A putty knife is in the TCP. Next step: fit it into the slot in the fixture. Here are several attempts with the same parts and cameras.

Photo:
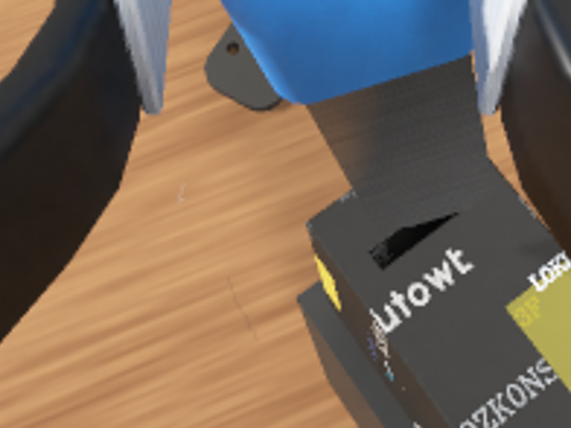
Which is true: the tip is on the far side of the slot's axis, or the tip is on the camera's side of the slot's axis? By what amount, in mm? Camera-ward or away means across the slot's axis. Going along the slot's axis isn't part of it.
camera's side, 2.1 mm

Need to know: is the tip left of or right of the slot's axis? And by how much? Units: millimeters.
right, 1.8 mm

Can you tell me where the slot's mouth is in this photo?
[424, 223]

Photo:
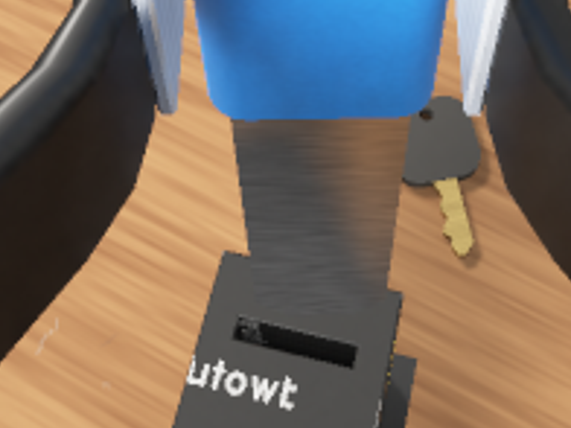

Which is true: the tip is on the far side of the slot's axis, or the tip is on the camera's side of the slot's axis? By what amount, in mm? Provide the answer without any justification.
camera's side, 1.0 mm

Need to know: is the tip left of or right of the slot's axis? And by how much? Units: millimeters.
right, 3.8 mm

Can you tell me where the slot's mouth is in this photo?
[295, 341]
